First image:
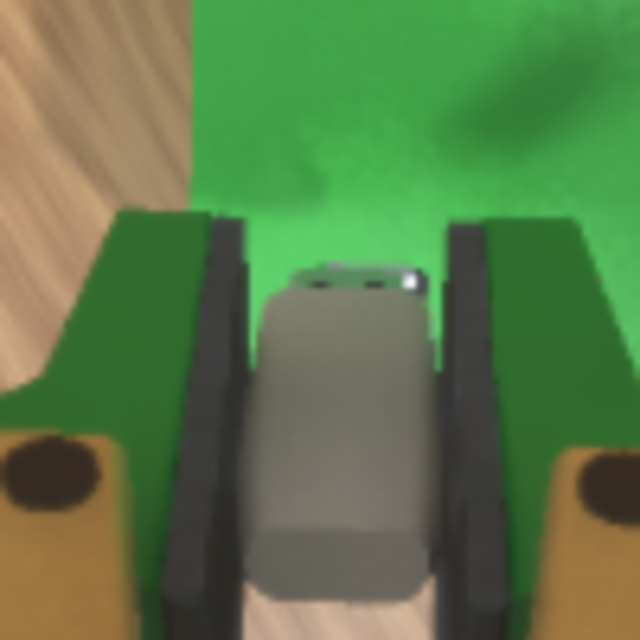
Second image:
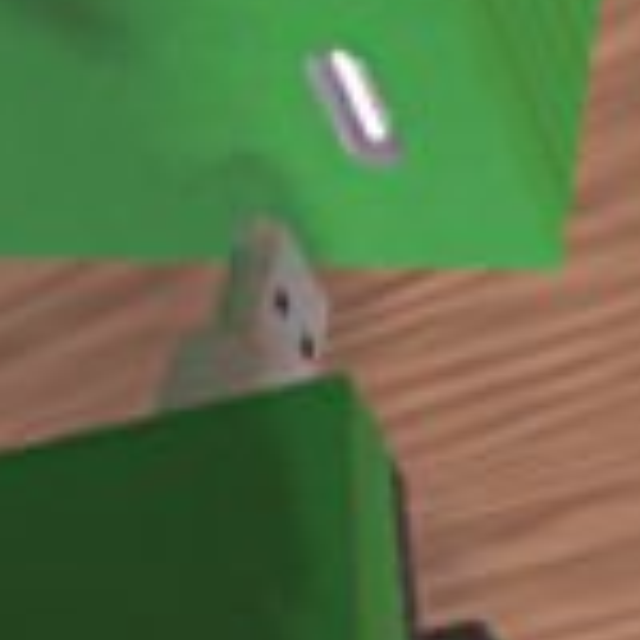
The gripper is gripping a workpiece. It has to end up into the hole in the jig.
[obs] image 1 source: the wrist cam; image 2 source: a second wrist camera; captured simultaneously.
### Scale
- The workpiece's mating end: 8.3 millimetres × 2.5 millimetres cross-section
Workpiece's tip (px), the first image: (346, 285)
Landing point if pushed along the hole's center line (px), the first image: (348, 250)
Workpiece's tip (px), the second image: (285, 262)
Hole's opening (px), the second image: (356, 110)
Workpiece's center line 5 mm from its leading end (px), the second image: (262, 356)

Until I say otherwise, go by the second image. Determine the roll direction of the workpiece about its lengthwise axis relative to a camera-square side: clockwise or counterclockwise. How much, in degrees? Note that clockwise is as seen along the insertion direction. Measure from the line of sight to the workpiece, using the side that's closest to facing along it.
Counterclockwise, 27.0 deg
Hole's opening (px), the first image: (369, 285)

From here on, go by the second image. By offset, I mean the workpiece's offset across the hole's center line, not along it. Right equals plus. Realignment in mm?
1.7 mm

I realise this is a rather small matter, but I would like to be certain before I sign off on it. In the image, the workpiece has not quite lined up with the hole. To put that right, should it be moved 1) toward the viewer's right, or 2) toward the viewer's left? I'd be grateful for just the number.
1
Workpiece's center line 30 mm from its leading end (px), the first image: (340, 477)
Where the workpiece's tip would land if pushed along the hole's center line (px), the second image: (316, 131)
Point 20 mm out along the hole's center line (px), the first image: (369, 394)

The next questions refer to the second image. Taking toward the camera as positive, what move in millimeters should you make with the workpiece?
2.7 mm

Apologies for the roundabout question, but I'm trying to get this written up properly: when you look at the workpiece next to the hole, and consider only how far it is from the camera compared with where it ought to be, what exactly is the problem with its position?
It's too far from the camera

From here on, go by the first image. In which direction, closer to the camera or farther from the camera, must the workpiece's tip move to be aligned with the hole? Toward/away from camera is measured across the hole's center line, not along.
Farther

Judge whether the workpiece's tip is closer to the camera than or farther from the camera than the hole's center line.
Closer
